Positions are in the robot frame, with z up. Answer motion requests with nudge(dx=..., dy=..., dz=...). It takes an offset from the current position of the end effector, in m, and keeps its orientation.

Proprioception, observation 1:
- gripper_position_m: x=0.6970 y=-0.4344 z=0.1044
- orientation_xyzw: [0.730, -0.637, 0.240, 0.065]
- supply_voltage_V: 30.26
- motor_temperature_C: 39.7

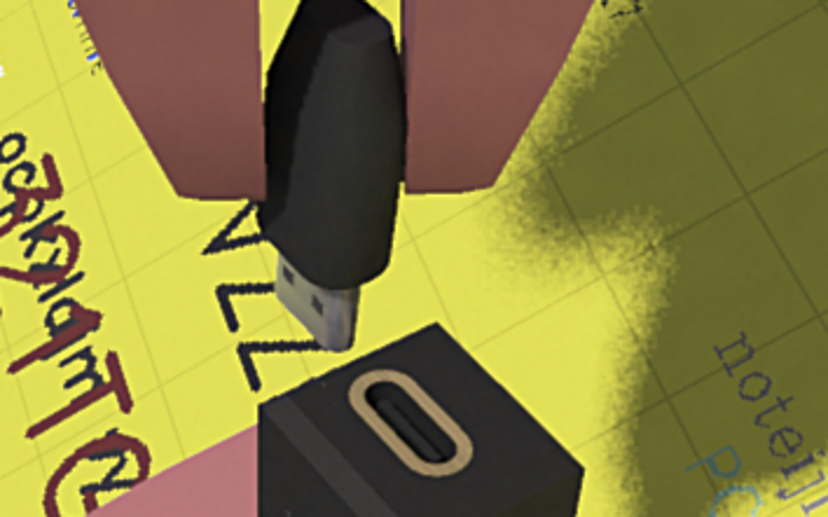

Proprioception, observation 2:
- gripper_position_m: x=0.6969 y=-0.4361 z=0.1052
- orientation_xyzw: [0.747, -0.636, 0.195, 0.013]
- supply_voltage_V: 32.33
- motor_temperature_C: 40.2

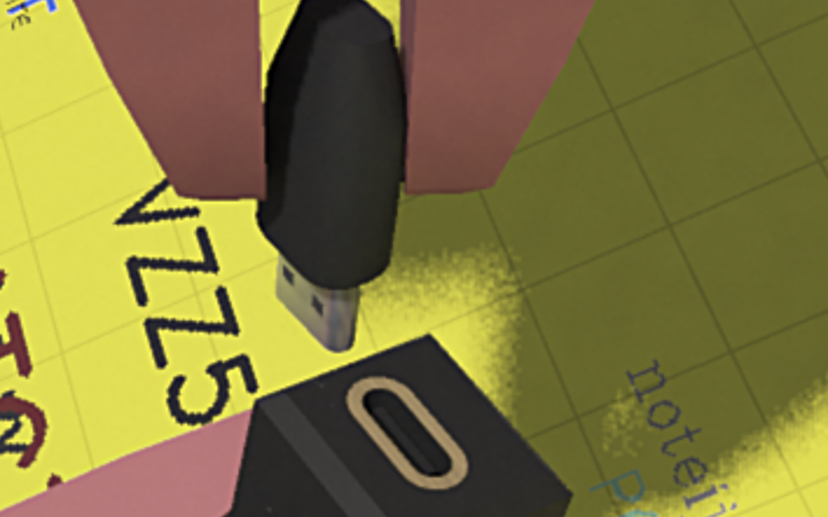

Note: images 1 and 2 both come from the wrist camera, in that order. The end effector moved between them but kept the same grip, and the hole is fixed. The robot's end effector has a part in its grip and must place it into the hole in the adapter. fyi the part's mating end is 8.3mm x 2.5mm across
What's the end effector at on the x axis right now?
0.6969

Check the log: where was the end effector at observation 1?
x=0.6970 y=-0.4344 z=0.1044

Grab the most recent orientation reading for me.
[0.747, -0.636, 0.195, 0.013]
